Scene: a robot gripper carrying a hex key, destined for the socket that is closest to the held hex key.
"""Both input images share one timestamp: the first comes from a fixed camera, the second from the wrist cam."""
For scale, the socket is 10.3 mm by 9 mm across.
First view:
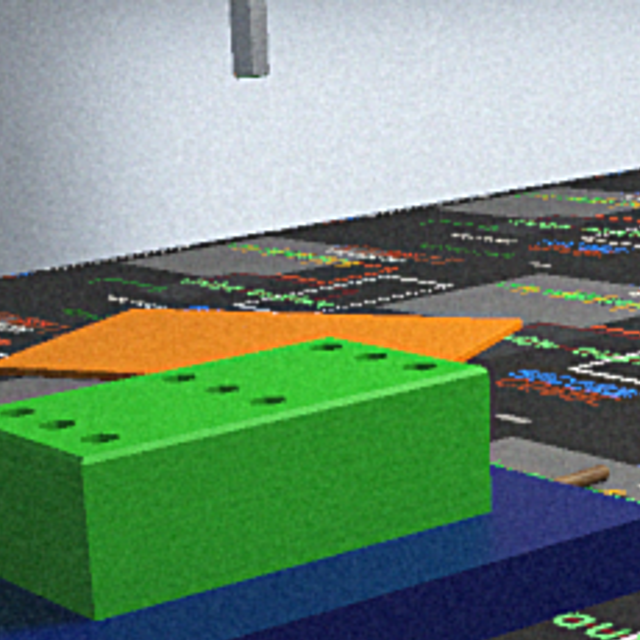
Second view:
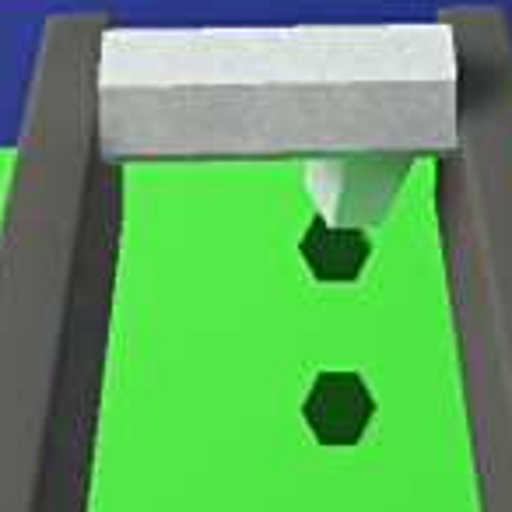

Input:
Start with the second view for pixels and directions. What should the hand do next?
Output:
It's lined up and straight, so guide it straight in.
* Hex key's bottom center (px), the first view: (251,76)
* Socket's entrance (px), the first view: (267,400)
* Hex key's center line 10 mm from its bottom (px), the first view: (249,32)
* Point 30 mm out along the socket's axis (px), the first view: (261,279)
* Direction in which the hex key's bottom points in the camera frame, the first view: [0.07, 0.94, 0.34]
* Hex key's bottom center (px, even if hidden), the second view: (354,183)
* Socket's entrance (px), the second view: (335,246)
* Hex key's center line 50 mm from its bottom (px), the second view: (379,101)
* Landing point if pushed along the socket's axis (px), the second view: (333,246)
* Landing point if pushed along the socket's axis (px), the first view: (268,400)
